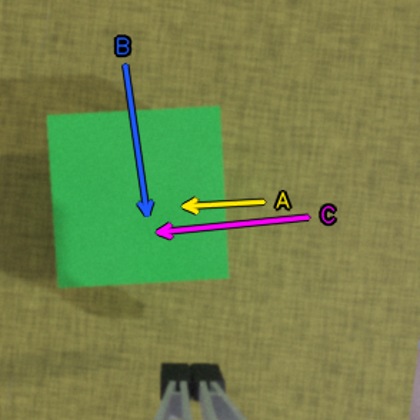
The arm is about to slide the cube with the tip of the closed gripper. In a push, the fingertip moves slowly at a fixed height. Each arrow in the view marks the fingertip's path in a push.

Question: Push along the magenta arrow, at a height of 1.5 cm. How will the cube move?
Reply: It slides, and turns clockwise by about 25° (seen from above).
